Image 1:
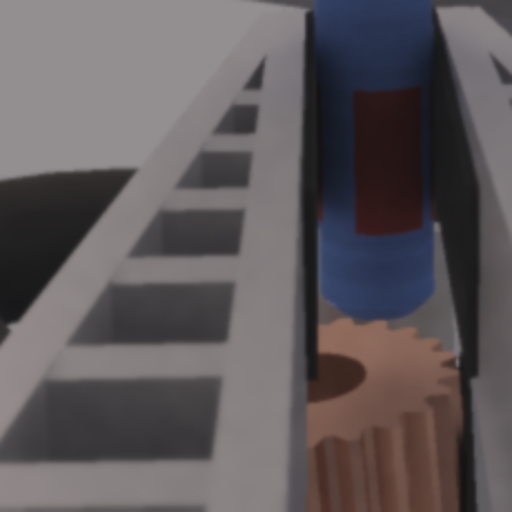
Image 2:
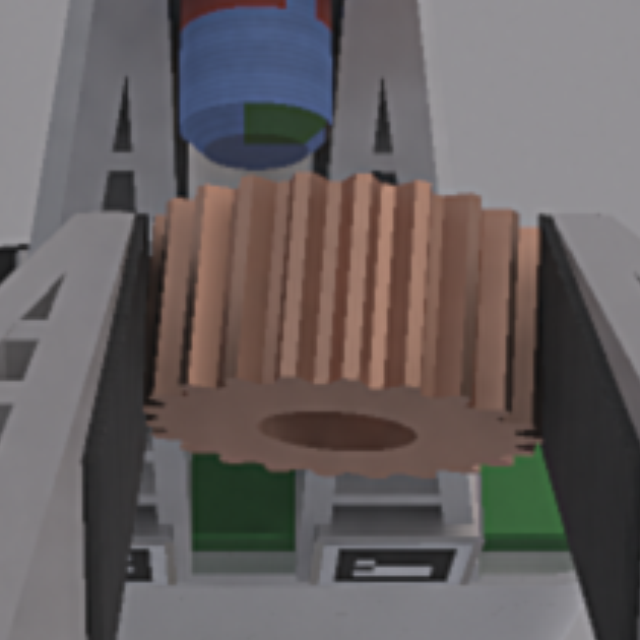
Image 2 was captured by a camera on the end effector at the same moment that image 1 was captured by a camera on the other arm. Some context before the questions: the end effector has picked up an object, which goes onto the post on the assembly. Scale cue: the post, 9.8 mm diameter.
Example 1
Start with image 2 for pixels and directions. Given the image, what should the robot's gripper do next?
Swing the object's rear end 4° right, pivoting on its leading end. Move the object 0.0060 m left and 0.0034 m towards the camera. Then push it straight on.
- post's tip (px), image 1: (377, 305)
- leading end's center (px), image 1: (307, 377)
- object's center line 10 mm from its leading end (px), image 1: (319, 487)
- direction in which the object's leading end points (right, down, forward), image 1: [-0.10, -0.98, -0.17]
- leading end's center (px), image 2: (349, 242)
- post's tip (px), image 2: (256, 152)
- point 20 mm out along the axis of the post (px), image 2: (256, 460)
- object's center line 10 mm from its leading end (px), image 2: (339, 392)
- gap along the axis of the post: 0.0050 m
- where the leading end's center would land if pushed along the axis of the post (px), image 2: (348, 169)
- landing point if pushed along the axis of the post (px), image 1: (306, 321)
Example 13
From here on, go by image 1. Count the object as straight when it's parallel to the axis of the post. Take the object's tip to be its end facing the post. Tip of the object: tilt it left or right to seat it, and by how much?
Right by 4°
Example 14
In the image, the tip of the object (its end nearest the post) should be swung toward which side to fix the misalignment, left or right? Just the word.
right
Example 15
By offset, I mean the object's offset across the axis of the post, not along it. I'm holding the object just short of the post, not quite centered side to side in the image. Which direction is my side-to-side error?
Leftward.
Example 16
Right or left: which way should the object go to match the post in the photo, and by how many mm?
Right, 6.1 mm
